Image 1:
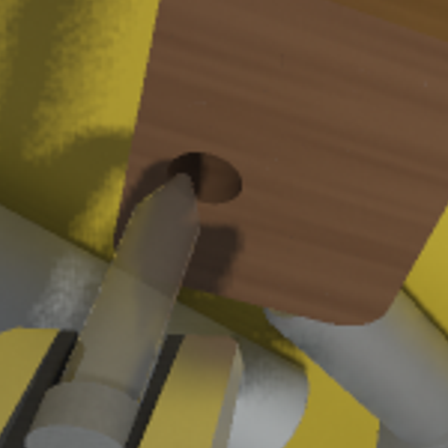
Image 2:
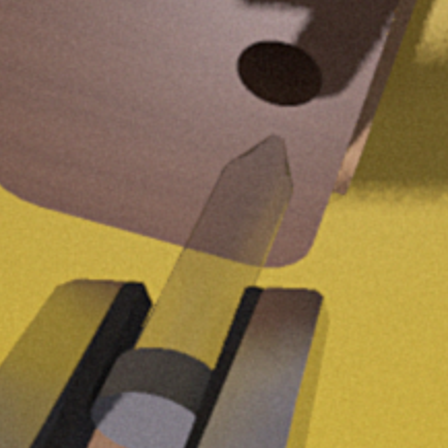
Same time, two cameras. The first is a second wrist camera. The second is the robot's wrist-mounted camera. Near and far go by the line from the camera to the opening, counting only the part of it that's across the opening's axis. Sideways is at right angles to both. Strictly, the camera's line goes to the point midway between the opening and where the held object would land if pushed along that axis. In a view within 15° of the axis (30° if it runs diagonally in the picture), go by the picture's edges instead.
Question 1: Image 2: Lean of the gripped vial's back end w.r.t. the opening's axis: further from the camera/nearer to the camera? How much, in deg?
further, 1 deg
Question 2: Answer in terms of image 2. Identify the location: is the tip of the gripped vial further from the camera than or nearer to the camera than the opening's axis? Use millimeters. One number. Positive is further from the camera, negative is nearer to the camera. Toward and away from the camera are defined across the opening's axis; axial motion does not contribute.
5.7
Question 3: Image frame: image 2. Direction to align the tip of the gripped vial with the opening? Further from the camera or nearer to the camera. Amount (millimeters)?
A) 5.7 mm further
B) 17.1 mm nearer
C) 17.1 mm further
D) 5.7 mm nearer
D
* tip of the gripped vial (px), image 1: [183, 178]
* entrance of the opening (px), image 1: [205, 178]
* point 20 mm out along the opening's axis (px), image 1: [168, 277]
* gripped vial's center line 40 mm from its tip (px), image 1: [89, 419]
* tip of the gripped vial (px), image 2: [276, 141]
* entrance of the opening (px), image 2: [279, 74]
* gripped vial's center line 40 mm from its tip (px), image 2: [163, 390]
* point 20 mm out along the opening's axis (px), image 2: [232, 172]
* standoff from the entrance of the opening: 6.5 mm
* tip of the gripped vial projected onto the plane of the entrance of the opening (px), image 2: [289, 111]
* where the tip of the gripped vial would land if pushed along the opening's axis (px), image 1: [195, 148]
